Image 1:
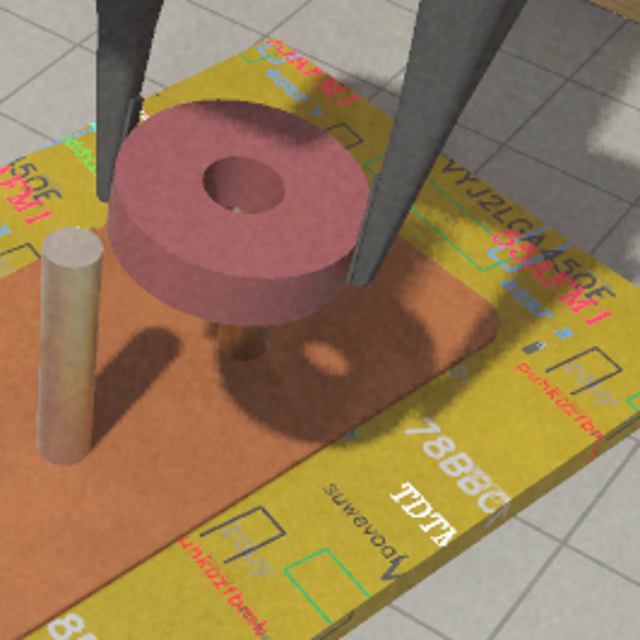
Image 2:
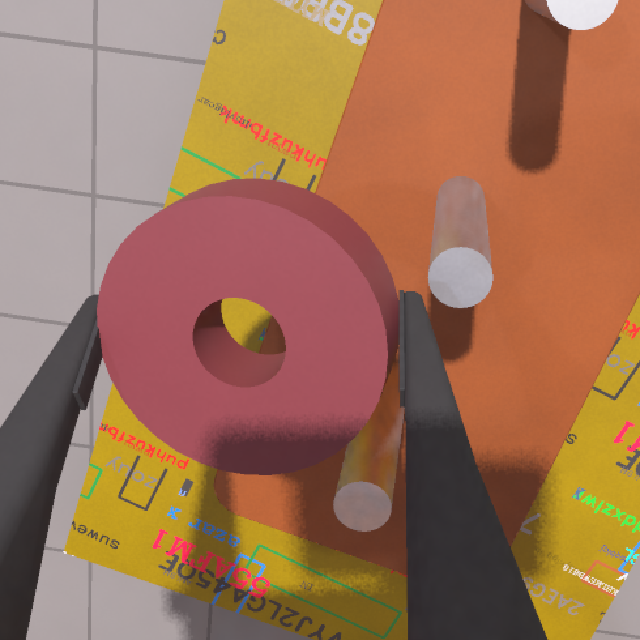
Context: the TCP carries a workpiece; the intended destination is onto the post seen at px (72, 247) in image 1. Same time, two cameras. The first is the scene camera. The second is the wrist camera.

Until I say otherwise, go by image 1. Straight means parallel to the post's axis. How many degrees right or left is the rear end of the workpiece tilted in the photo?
5° right.
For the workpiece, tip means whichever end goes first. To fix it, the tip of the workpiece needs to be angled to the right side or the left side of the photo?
It needs to be angled to the right side.
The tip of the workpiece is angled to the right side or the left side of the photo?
It is angled to the left side.
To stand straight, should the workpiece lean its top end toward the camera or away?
away
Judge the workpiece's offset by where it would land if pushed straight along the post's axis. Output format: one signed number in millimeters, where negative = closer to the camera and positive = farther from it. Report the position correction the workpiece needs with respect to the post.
13.0
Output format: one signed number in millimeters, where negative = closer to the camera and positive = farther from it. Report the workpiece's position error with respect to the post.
-13.0
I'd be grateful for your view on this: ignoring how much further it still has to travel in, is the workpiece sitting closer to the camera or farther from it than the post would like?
closer
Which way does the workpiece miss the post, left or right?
right
